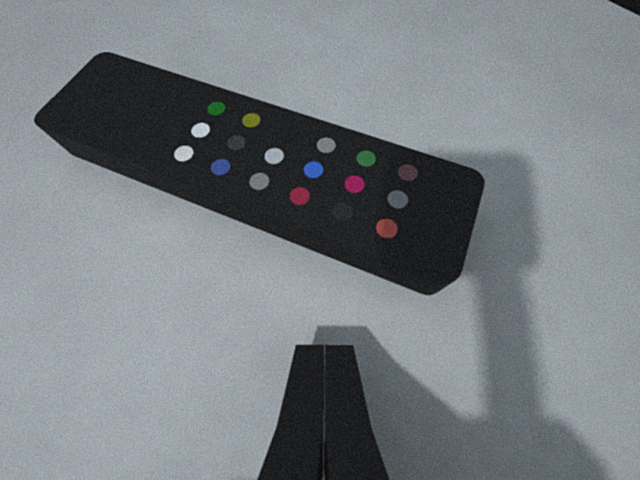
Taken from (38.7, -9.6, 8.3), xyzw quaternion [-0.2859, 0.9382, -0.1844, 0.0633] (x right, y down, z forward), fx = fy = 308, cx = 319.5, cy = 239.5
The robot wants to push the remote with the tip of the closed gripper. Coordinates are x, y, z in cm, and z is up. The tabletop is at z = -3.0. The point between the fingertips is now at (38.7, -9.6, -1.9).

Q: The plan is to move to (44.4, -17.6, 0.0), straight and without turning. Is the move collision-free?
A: No
